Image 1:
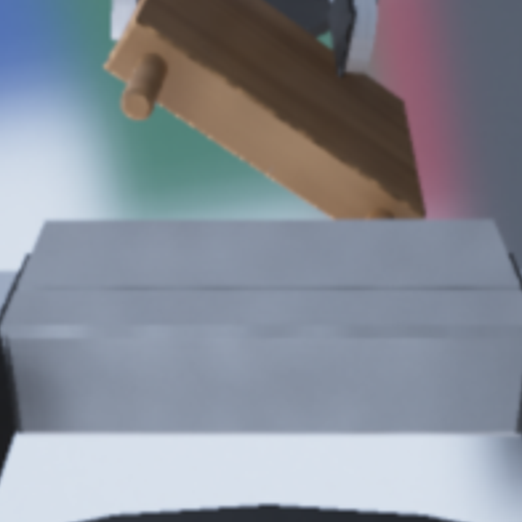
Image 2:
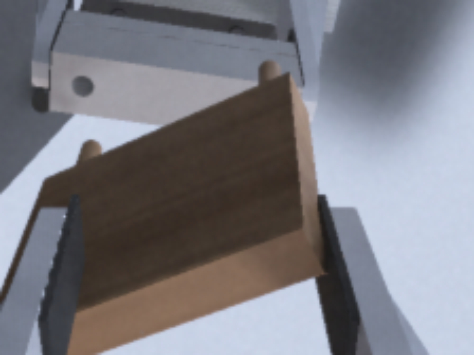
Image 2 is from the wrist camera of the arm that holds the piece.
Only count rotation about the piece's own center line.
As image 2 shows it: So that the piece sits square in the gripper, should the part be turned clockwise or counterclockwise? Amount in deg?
clockwise, 26.5°

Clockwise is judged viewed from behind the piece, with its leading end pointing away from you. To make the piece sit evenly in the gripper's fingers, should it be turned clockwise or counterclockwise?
clockwise

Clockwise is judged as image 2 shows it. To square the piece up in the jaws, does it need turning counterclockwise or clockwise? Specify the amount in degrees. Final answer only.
clockwise, 26.5°

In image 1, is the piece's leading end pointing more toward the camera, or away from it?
toward

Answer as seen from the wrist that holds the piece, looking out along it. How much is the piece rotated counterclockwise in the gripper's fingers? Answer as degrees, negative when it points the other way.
26.5
